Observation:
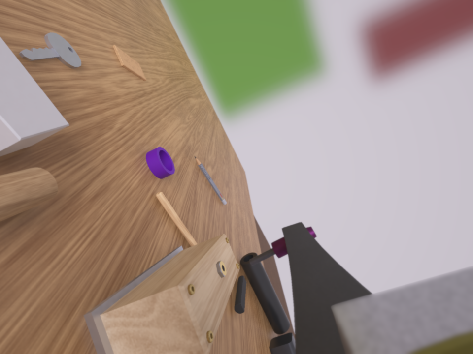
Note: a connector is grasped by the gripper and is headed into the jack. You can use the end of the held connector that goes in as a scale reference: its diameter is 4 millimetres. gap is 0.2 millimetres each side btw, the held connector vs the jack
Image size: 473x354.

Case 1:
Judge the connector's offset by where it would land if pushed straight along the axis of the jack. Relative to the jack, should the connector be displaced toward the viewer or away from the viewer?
Away from the viewer
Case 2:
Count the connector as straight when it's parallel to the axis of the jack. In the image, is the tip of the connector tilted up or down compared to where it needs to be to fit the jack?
down
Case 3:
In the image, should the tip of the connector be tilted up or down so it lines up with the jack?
up
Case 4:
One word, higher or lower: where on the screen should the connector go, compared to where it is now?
higher
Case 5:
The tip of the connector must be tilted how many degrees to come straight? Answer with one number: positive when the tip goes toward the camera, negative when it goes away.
+6.0°
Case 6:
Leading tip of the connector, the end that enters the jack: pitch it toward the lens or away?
Toward the lens
